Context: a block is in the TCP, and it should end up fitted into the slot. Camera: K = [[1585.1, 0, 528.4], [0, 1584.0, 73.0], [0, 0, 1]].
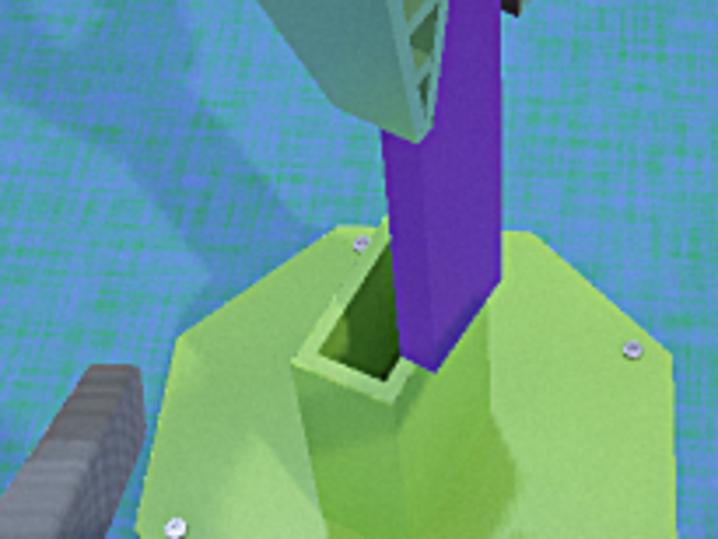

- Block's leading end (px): (453, 316)
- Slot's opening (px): (390, 303)
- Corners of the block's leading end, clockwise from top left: (469, 262), (503, 278), (435, 374), (401, 357)
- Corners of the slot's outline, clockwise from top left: (395, 230), (461, 255), (385, 382), (316, 353)
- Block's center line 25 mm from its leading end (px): (448, 228)
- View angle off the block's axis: 34°
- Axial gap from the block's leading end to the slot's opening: 8 mm
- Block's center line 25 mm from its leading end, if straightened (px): (447, 229)
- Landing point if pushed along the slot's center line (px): (454, 342)

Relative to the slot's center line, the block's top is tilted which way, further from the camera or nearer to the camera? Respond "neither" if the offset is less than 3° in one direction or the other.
neither

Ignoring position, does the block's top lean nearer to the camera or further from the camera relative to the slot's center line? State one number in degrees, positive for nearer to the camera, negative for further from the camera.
0

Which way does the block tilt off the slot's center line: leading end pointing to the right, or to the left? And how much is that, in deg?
0°

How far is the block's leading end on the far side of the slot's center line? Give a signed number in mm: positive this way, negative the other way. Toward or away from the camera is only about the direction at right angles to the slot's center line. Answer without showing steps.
-9

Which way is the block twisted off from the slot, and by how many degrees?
Clockwise, 5°

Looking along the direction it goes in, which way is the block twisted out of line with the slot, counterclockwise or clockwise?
It's twisted 5° clockwise out of line.
